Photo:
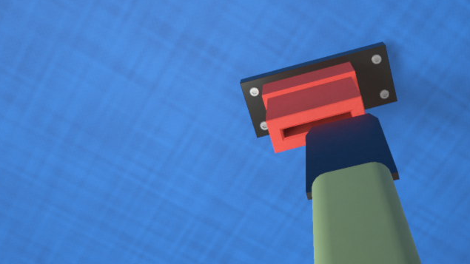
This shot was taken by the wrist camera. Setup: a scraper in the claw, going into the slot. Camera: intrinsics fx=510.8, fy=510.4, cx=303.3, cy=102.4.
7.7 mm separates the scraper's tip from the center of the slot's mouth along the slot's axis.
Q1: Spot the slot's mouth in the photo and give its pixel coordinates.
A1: (317, 125)

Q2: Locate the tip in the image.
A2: (340, 121)

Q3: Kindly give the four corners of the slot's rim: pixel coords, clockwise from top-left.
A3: (281, 130), (351, 111), (353, 120), (284, 138)

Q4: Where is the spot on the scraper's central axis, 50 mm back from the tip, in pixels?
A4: (353, 190)

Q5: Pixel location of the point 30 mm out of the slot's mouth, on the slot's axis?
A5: (324, 157)

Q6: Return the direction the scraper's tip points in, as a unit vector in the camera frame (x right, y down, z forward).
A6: [0.00, -0.34, 0.94]

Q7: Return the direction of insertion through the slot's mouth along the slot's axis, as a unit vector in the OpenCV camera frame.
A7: [-0.04, -0.30, 0.95]

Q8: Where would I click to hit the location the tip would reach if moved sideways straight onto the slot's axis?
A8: (319, 132)

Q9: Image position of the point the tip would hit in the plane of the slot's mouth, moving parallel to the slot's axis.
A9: (338, 114)

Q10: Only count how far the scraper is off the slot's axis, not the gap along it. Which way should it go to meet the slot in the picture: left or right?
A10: Left

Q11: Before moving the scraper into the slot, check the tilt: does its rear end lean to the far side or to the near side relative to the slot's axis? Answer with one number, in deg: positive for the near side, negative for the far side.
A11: -2

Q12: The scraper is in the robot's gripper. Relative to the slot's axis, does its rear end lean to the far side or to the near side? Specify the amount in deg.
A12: far side, 2°

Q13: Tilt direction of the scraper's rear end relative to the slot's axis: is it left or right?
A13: left

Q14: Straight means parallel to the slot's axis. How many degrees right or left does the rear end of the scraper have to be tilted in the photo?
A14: 3° right.

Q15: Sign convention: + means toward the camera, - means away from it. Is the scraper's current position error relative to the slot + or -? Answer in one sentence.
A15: The error is +.
